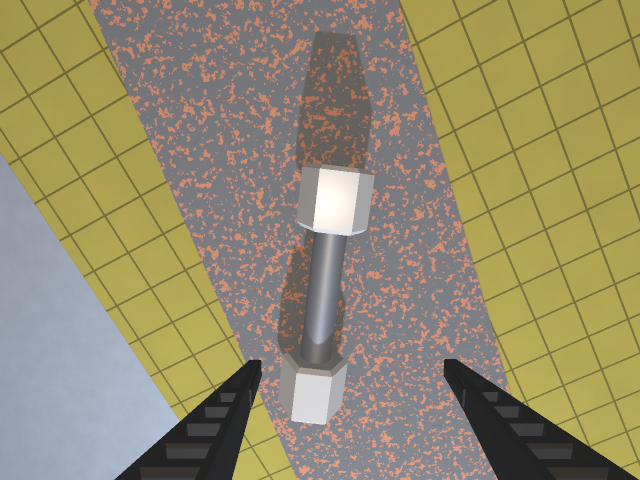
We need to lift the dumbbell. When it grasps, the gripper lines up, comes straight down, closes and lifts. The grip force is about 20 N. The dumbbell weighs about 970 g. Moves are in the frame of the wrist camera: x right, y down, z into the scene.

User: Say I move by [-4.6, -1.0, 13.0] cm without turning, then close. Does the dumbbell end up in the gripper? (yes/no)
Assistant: no
